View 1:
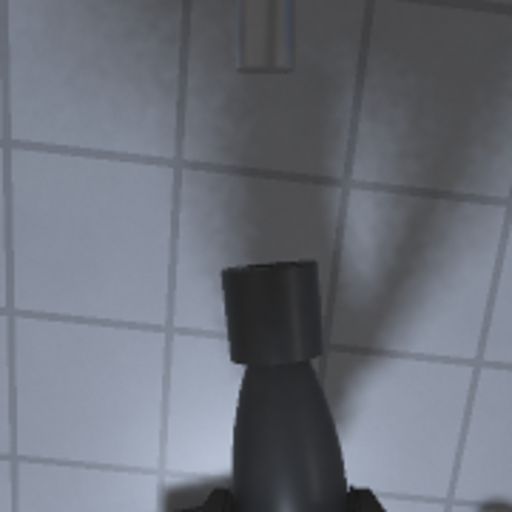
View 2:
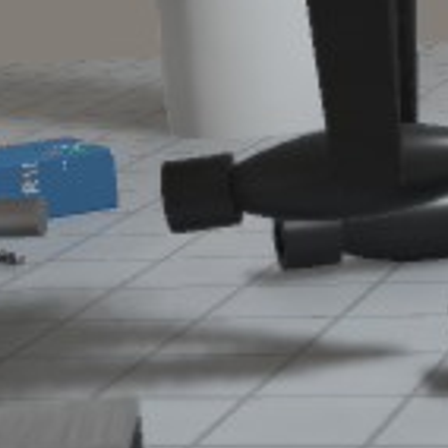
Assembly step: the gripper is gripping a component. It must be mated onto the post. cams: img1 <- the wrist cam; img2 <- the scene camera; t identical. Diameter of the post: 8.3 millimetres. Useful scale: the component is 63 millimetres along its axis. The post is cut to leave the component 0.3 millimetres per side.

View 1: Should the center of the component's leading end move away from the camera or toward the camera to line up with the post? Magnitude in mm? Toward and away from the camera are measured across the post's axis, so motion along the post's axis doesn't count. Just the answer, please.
2.3 mm away
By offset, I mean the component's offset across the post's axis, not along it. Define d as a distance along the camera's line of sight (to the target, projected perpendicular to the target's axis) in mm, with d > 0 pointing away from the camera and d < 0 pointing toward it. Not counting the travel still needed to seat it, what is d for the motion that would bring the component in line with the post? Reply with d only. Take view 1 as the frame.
2.3
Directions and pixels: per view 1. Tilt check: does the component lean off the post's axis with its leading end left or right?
Left
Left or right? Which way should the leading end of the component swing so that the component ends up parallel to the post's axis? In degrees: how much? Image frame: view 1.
4° right
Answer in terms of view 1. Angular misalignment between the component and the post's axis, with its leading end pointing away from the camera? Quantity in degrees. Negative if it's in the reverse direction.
4
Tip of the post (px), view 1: [265, 70]
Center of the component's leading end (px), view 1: [269, 265]
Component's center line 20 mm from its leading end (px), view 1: [281, 394]
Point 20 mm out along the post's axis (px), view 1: [267, 218]
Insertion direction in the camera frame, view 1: [0.00, -0.94, -0.33]
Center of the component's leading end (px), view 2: [168, 198]
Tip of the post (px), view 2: [41, 216]
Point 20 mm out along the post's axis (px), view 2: [137, 211]
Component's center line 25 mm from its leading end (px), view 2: [290, 181]
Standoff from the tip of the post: 26.7 mm
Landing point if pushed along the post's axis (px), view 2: [40, 204]
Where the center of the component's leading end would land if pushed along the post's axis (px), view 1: [266, 68]
